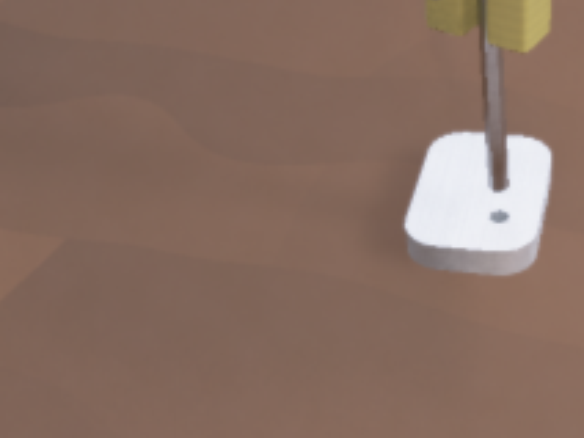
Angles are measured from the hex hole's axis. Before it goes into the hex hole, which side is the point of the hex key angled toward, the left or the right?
It's angled toward the right.
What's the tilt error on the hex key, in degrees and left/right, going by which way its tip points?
2° right
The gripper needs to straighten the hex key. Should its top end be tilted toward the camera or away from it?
toward
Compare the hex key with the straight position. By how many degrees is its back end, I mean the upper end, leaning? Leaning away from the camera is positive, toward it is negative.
+6°
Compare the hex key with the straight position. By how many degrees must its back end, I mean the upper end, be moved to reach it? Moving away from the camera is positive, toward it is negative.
-6°
